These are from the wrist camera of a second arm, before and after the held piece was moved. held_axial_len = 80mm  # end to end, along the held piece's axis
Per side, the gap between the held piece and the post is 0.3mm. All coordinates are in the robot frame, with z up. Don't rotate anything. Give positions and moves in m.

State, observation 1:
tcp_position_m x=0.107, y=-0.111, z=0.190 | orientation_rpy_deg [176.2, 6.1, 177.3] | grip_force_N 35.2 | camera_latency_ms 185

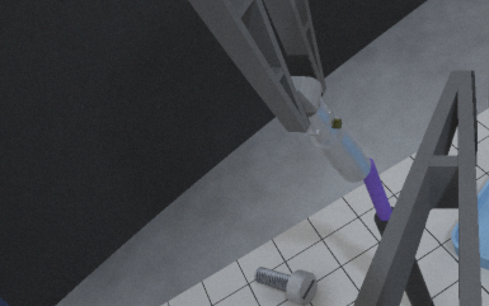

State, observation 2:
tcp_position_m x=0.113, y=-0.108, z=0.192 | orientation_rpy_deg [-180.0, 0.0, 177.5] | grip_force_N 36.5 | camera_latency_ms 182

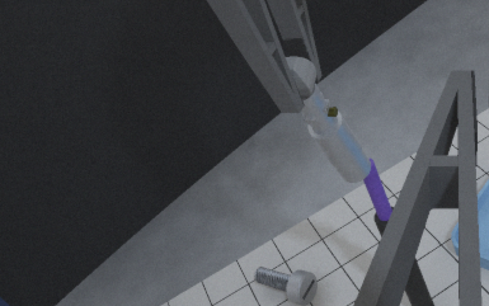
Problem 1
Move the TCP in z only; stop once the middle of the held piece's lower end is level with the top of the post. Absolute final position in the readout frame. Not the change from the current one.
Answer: x=0.113, y=-0.108, z=0.190
